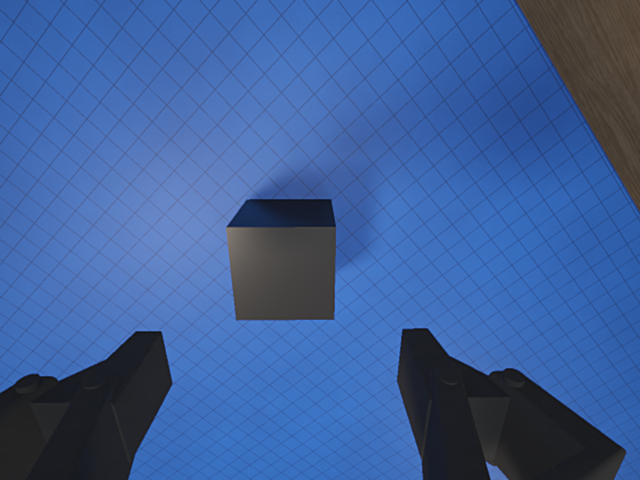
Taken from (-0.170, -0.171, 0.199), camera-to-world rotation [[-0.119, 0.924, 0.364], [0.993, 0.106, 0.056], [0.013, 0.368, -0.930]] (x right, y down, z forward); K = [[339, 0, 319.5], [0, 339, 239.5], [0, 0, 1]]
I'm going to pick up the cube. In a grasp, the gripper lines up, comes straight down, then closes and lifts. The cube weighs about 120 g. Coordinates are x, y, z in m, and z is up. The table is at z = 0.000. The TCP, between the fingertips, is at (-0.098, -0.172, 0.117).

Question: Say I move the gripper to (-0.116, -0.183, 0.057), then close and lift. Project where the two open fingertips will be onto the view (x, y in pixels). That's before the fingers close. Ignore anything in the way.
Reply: (196, 231) and (354, 230)

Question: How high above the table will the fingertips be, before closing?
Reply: 0.057 m

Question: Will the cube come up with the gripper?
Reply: No.

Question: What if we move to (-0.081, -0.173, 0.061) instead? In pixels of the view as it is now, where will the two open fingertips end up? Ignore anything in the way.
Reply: (216, 306) and (364, 305)

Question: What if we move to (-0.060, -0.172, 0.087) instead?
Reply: (200, 380) and (364, 378)

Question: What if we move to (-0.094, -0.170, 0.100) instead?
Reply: (193, 335) and (390, 333)

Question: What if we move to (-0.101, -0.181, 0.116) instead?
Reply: (138, 346) and (372, 344)

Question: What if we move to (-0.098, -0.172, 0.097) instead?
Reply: (189, 321) and (386, 319)

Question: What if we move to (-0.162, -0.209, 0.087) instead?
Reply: (76, 116) and (302, 115)

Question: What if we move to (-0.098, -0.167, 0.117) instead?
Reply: (185, 360) and (416, 357)

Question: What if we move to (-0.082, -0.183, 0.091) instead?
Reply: (168, 343) and (349, 341)
